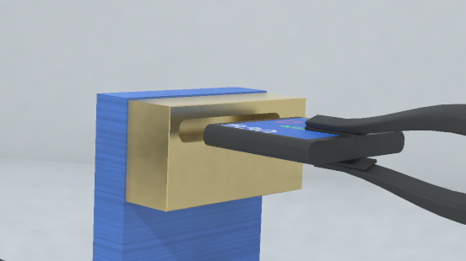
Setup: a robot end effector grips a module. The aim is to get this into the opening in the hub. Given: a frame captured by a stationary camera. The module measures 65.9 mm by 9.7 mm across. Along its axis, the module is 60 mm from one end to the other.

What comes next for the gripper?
It's lined up and straight, so push it straight in.

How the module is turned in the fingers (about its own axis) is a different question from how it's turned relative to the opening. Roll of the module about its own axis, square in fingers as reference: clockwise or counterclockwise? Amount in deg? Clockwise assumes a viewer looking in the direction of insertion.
18° clockwise
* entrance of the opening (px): (232,126)
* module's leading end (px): (255,130)
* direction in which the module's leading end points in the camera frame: [-0.74, -0.10, 0.67]
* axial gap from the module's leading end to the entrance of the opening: 15 mm
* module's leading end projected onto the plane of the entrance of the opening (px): (232,126)
